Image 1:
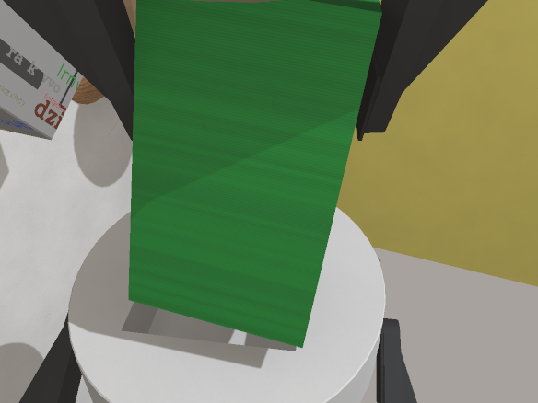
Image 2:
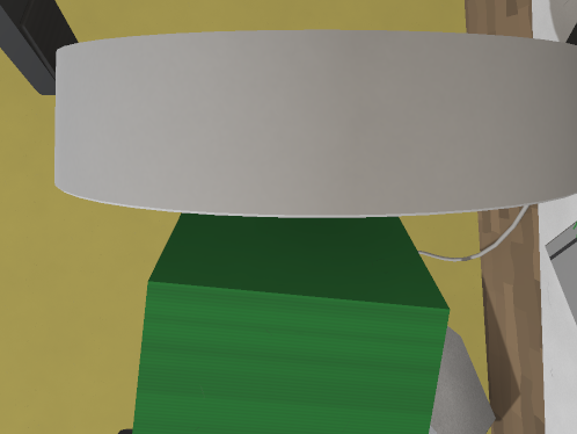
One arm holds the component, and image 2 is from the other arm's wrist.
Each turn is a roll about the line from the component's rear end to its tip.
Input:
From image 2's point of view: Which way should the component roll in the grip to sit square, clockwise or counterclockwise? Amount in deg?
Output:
Clockwise, 13°
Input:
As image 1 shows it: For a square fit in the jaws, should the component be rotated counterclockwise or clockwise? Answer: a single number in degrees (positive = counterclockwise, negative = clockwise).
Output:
13
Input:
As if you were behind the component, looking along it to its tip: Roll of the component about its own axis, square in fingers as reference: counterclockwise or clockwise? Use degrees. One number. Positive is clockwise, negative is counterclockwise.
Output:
13
